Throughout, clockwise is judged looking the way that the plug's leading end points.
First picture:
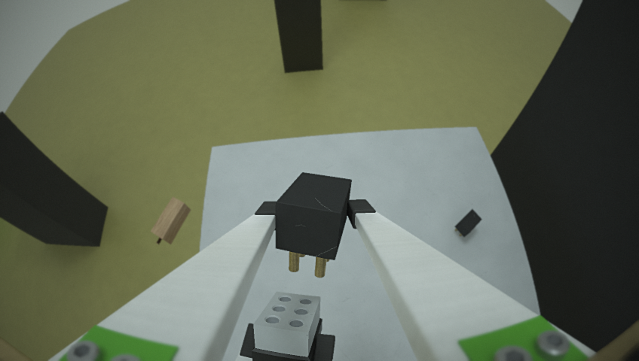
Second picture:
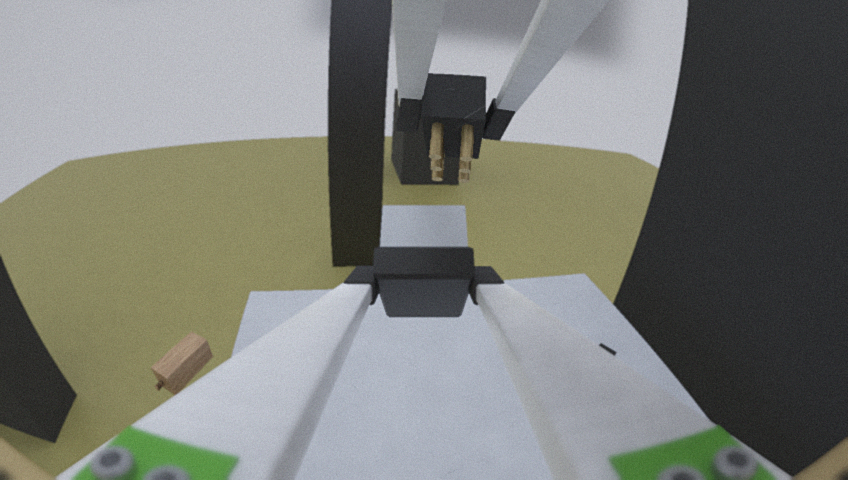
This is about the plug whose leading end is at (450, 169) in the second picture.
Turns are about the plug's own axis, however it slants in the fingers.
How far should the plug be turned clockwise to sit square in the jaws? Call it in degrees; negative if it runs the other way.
-14
